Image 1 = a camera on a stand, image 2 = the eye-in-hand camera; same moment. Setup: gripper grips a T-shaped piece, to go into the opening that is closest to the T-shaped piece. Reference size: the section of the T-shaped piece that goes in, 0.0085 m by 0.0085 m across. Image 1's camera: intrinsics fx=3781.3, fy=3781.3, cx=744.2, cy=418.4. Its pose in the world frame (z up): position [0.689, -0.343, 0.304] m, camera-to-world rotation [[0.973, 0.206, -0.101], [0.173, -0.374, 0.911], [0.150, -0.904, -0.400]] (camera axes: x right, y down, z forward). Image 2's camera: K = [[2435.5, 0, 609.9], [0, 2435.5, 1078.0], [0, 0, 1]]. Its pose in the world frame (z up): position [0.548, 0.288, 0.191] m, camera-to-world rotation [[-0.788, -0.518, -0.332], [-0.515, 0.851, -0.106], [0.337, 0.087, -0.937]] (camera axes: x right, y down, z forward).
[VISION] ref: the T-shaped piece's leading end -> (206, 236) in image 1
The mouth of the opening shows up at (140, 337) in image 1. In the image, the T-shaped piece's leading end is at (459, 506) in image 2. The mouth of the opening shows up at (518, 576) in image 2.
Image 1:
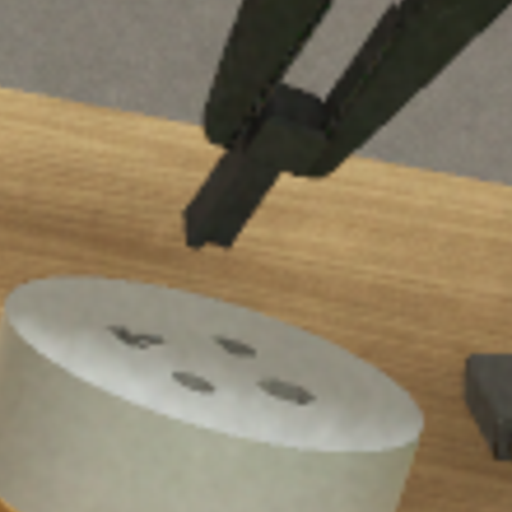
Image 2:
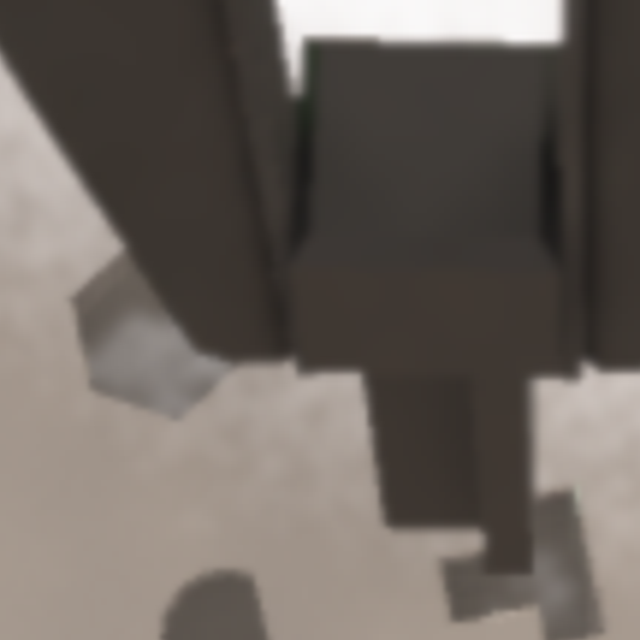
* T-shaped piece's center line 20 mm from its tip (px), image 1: (261, 156)
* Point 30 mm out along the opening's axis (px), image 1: (188, 178)
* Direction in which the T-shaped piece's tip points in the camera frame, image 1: [-0.54, 0.66, 0.52]
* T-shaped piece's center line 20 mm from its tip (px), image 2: (442, 303)
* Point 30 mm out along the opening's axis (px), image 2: (569, 540)
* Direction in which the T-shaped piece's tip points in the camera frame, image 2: [-0.02, 0.27, 0.96]
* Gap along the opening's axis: 21.1 mm
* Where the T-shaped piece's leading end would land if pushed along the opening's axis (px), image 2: (438, 535)
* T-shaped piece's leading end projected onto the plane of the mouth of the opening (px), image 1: (172, 347)
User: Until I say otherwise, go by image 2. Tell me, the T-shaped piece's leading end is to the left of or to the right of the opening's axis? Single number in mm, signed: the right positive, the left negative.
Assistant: -5.2
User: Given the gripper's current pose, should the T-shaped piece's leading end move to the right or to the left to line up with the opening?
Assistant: Right
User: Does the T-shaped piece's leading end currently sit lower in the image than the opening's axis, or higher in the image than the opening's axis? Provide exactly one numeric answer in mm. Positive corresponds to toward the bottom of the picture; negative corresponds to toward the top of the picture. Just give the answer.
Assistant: -2.5
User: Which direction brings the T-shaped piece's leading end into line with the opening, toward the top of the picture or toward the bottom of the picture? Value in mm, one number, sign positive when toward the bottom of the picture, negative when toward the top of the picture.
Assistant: 2.5
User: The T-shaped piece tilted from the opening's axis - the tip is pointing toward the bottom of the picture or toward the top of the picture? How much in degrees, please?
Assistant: 24° down
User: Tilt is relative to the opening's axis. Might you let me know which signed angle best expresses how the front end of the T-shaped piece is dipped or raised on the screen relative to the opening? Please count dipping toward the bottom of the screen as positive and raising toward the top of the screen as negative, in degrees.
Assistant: +24°
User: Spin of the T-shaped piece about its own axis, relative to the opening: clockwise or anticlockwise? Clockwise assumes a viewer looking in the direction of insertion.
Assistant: Clockwise
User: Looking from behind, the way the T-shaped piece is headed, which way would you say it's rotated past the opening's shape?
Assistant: Clockwise.
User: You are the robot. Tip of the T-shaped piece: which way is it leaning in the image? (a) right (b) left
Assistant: a
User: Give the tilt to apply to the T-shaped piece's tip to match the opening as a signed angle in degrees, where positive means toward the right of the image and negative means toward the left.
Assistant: -6°
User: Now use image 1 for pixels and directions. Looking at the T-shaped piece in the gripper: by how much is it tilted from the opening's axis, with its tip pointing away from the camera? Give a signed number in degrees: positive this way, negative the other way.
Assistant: 20
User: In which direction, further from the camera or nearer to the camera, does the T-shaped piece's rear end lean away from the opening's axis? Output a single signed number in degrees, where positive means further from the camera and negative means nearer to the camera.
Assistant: -20
